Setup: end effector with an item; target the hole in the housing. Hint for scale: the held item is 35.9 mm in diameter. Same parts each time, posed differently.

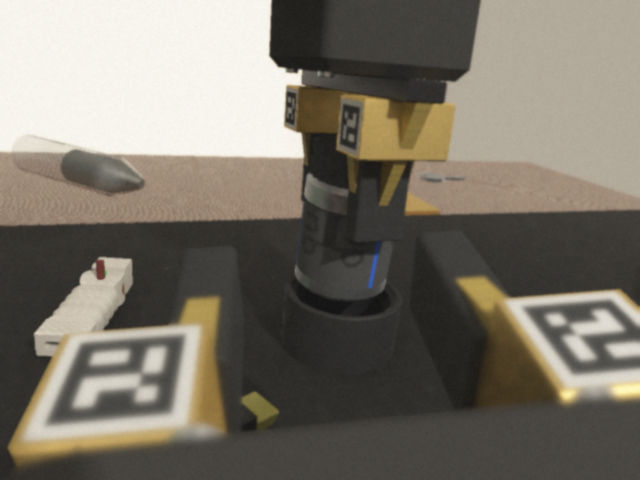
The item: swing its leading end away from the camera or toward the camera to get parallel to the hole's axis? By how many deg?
2° toward
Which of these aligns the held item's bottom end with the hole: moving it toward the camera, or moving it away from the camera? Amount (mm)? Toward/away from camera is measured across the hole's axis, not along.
2.7 mm toward
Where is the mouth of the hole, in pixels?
(343, 289)

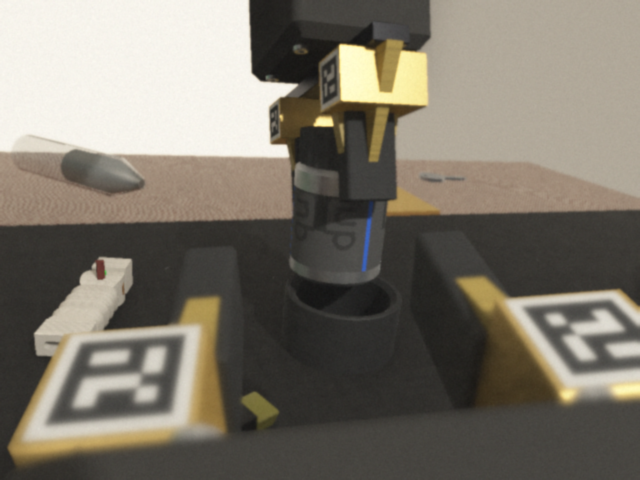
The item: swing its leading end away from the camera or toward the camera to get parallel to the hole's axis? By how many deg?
2° away
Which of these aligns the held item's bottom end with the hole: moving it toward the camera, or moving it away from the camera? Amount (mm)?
5.0 mm toward
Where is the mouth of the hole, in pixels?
(343, 289)

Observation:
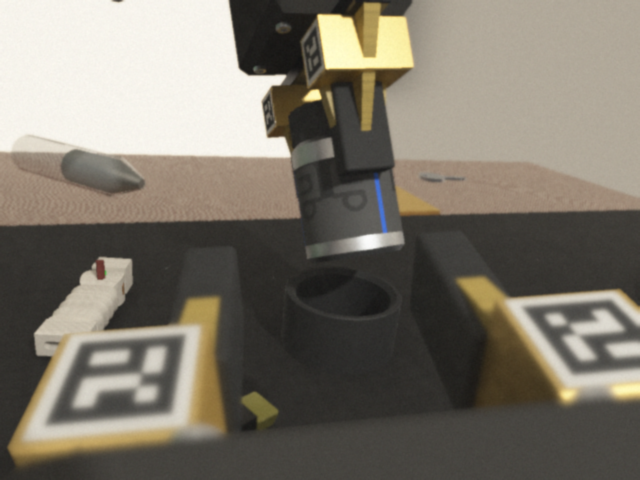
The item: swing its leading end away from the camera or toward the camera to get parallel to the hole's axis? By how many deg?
22° away
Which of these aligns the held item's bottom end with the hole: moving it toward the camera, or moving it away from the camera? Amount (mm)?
7.8 mm away
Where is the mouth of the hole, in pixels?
(343, 289)

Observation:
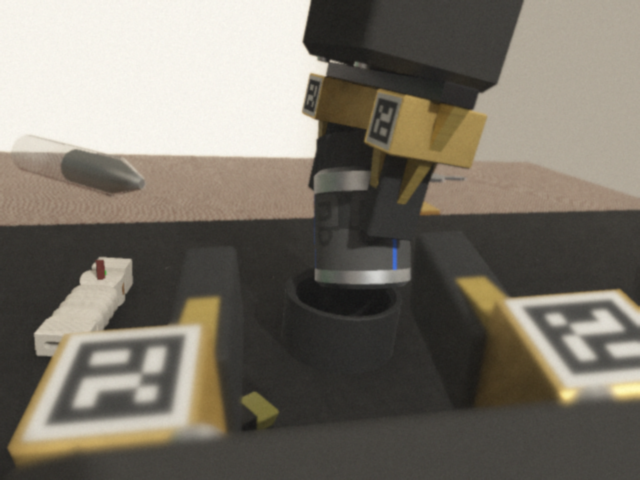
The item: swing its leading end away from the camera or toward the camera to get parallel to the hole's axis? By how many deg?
19° away
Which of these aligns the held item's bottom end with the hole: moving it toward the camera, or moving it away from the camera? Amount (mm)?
5.2 mm away
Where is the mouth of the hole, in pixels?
(343, 289)

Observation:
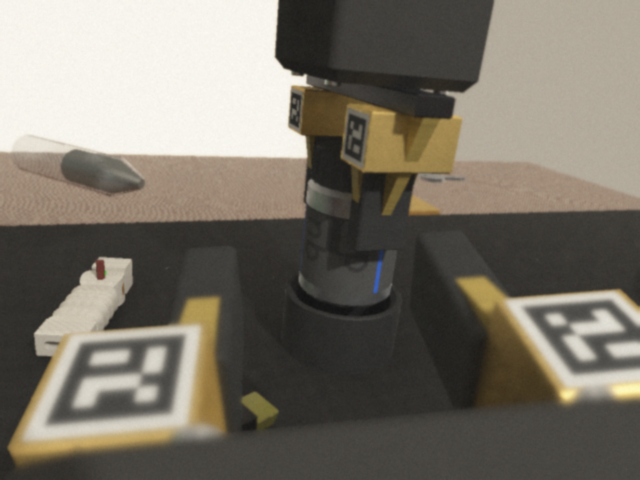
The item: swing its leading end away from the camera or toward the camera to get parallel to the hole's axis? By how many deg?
0°
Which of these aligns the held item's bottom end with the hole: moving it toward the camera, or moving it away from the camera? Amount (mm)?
0.0 mm
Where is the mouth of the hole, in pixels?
(343, 289)

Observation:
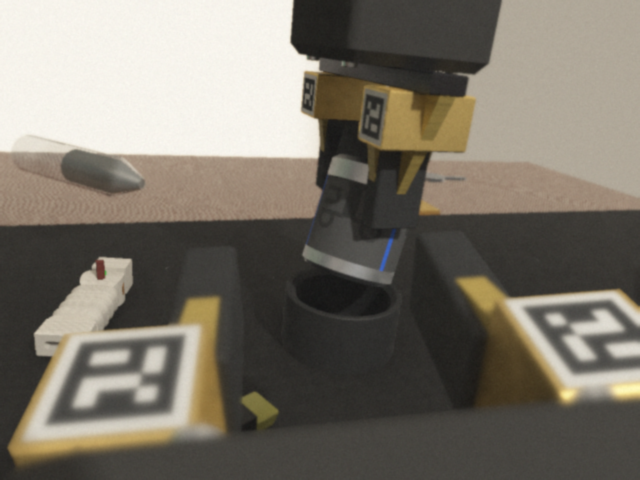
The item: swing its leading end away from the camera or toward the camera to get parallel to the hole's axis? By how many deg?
17° away
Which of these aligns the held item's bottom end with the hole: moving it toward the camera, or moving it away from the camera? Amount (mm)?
0.3 mm away
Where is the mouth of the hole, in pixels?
(343, 289)

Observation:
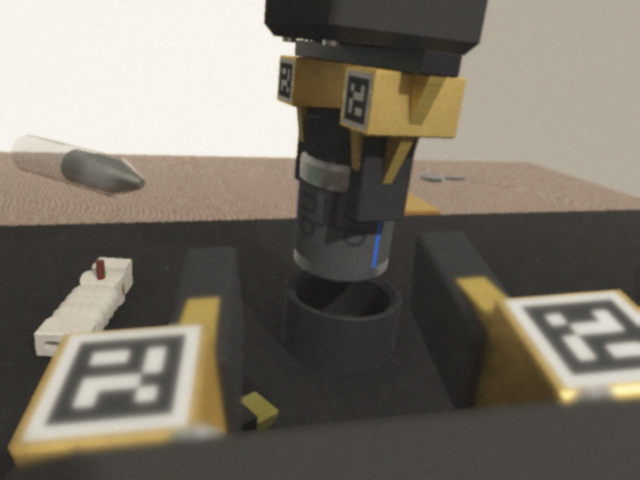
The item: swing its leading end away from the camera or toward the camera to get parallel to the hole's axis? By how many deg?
3° toward
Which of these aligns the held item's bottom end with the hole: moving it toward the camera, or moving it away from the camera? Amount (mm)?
1.1 mm away
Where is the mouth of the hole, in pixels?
(343, 289)

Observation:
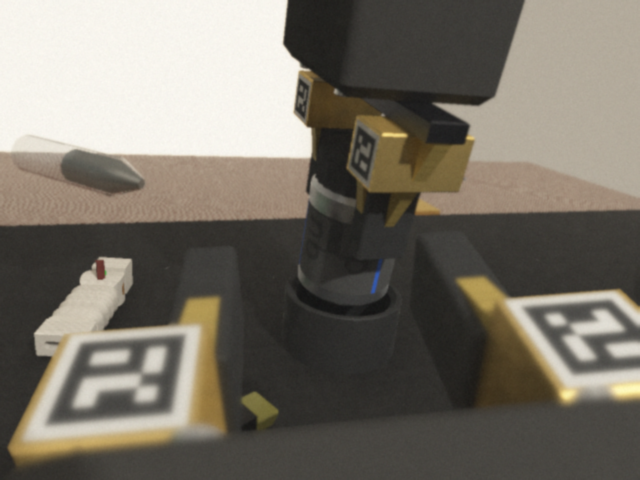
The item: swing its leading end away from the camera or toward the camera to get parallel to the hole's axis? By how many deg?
8° toward
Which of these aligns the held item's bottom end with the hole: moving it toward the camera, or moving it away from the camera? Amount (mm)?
2.1 mm toward
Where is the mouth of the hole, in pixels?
(343, 289)
